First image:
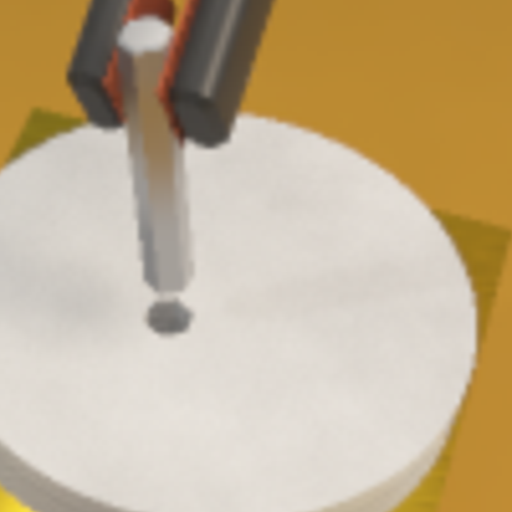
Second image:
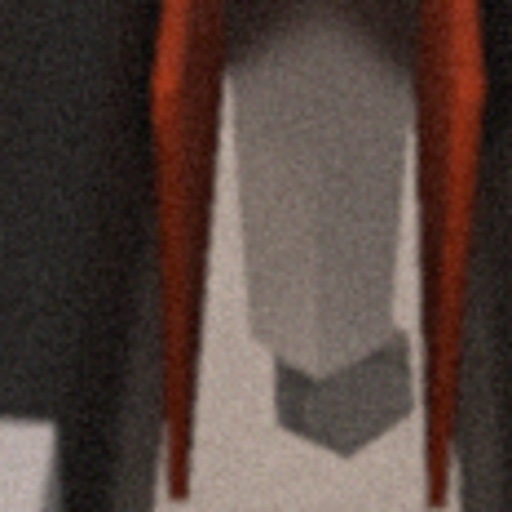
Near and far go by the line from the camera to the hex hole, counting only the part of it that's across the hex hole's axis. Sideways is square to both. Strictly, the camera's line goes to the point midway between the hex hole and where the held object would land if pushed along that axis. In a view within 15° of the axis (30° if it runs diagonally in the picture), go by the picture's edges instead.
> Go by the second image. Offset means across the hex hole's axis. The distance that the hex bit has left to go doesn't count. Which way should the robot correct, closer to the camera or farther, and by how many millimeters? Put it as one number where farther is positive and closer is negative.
-0.7 mm
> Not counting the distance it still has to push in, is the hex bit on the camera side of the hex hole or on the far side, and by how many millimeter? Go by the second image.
On the far side, 0.7 mm.
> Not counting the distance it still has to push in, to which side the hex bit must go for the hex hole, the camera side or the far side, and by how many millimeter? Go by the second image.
To the camera side, 0.7 mm.
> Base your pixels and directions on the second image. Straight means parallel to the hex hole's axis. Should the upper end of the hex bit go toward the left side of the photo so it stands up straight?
Yes
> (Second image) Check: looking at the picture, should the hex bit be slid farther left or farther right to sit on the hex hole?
Farther left
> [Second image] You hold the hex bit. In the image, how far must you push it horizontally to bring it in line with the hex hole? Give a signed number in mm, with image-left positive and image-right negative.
+0.6 mm
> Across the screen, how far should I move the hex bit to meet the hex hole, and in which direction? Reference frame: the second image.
0.6 mm to the left
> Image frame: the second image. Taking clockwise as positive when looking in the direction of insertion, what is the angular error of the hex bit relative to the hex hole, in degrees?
5.0°
